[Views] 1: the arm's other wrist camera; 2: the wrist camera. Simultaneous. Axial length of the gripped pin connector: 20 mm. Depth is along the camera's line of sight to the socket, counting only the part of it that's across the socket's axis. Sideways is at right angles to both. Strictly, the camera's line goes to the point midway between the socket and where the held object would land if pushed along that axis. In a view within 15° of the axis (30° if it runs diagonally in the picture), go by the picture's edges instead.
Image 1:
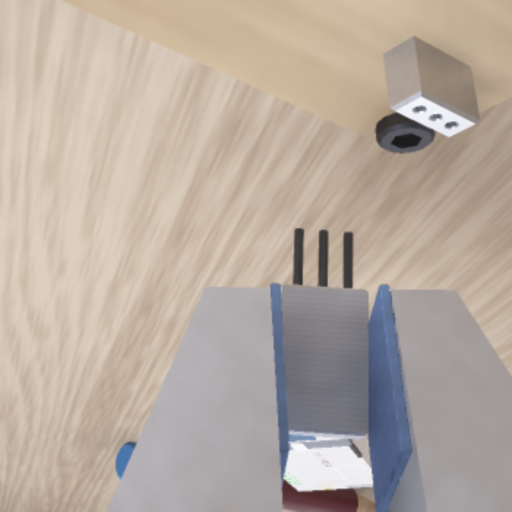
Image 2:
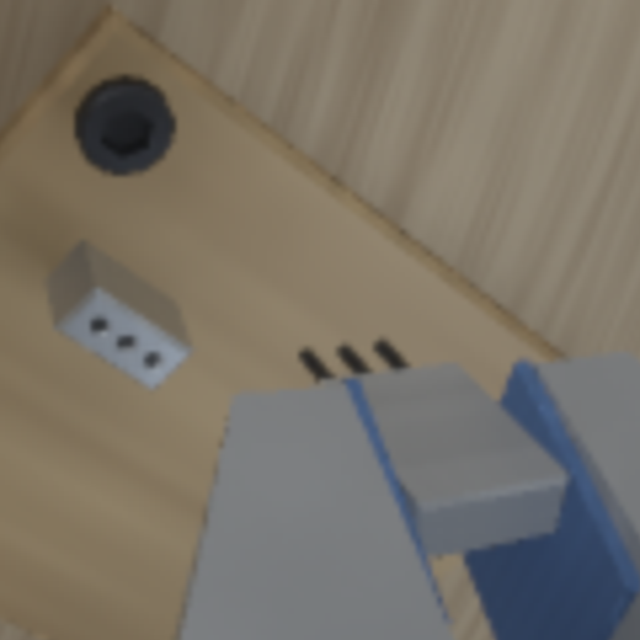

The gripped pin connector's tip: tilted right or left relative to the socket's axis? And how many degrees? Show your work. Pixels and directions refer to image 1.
Tip at (323, 231)
20 mm back along its center line: (320, 432)
If it were straight, that would be at (337, 427)
The difference has a component of 19.5 px left
At about 10.64 px/mm, that's 19.5 / 10.64 = 1.8 mm
Its rear end leans asin(1.8 / 20) = 5° that way, so its tip points right
Final answer: Right, 5°
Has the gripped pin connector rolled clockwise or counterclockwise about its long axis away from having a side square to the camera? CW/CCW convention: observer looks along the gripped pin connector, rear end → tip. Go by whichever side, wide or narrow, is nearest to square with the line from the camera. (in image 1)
Clockwise
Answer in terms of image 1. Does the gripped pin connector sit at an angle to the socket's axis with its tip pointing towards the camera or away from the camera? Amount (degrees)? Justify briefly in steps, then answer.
If it were straight, the gripped pin connector would be seen about 66° from end-on
It's seen about 72° from end-on
Its rear end leans 72 - 66 = 6° away from the camera, so its tip points towards the camera
Final answer: Towards, 6°
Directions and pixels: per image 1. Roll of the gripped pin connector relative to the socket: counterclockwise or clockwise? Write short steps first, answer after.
Across its tip, its midline runs from (294, 229) to (352, 233)
Matched to the socket, that would run from (302, 224) to (344, 238)
So it's rolled about 38° counterclockwise
Final answer: Counterclockwise
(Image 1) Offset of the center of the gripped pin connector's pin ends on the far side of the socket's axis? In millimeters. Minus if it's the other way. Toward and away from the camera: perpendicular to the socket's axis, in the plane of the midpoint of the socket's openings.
2.9
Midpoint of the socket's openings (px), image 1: (435, 117)
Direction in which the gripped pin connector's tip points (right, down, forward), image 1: [0.07, -0.91, 0.40]
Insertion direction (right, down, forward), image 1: [0.00, -0.86, 0.52]
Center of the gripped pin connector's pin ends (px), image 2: (344, 350)
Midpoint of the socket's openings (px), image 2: (126, 344)
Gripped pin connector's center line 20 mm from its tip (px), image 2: (489, 519)
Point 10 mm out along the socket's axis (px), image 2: (149, 429)
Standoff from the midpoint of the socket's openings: 10.5 mm
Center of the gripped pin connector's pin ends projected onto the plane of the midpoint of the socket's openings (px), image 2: (299, 267)
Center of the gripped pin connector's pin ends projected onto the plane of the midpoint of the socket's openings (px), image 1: (317, 143)
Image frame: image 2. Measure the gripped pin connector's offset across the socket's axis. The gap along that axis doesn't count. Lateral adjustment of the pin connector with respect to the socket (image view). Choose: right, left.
Left
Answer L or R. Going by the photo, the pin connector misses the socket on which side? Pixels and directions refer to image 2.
R
